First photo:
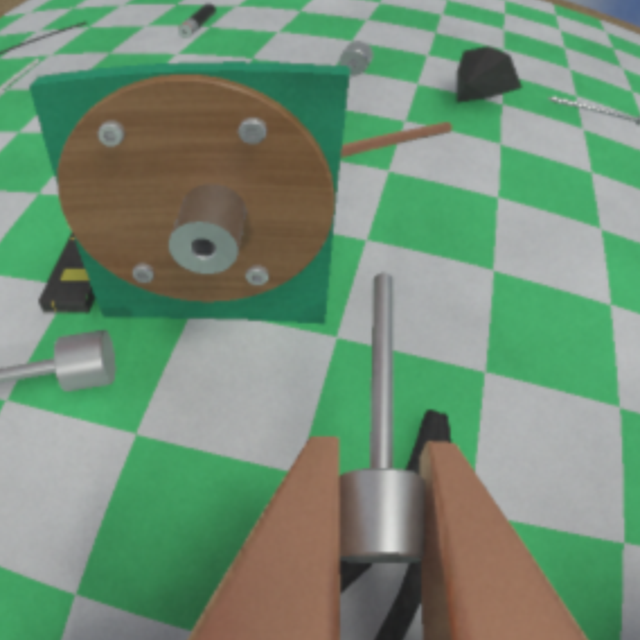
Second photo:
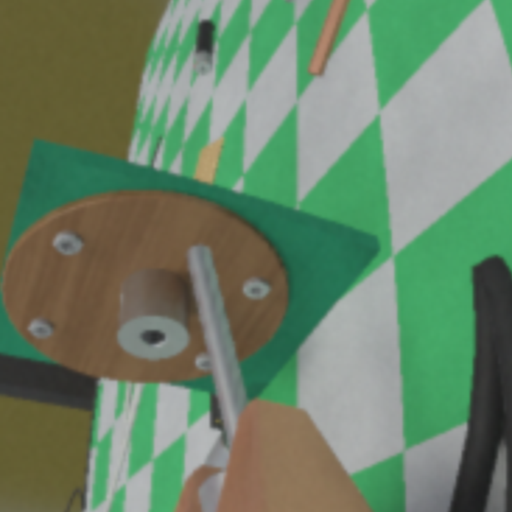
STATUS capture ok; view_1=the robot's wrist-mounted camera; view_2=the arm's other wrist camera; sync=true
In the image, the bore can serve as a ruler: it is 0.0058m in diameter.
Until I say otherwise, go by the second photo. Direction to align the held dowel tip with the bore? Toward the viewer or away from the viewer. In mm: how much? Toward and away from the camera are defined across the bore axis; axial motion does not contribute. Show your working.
The second photo: leading end at (197, 250), bore at (153, 338)
The first photo: leading end at (383, 276), bore at (203, 248)
Let g be the gap along the axis, d the offset away from the second photo's camera, and s the offset to the right in the second photo
s ≈ 8.6 mm
In the second photo it looks -15.8 mm out along the axis: 0.8 g + 0.6 d - 0.02 s = -15.8
In the first photo it looks 38.1 mm across the axis (right is positive): -0.81 d + 0.58 s = 38.1
Solving: g = 11.1 mm, d = -40.9 mm
Answer: away, 40.9 mm
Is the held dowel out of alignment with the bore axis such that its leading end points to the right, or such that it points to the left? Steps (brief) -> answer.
Leading end at (197, 250)
30 mm back along its center line: (232, 397)
If it were straight, that would be at (199, 393)
The difference has a component of 34.0 px to the right
At about 6.51 px/mm, that's 34.0 / 6.51 = 5.2 mm
Its back end leans asin(5.2 / 30) = 10° that way, so its leading end points to the left
Answer: left
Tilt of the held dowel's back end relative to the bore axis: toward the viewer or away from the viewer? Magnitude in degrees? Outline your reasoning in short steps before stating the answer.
If it were straight, the held dowel would be seen about 46° from end-on
It's seen about 51° from end-on
Its back end leans 51 - 46 = 5° away from the viewer, so its leading end points toward the viewer
Answer: away, 5°
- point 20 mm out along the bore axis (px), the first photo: (186, 313)
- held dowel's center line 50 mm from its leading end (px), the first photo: (380, 511)
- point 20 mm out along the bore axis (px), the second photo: (151, 412)
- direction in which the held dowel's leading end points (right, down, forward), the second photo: [-0.21, -0.89, 0.40]
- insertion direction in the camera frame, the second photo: [-0.04, -0.87, 0.49]
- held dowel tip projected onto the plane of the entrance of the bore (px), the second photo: (197, 208)
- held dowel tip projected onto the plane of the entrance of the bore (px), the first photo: (382, 242)
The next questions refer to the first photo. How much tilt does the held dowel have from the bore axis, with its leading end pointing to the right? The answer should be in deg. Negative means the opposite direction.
0
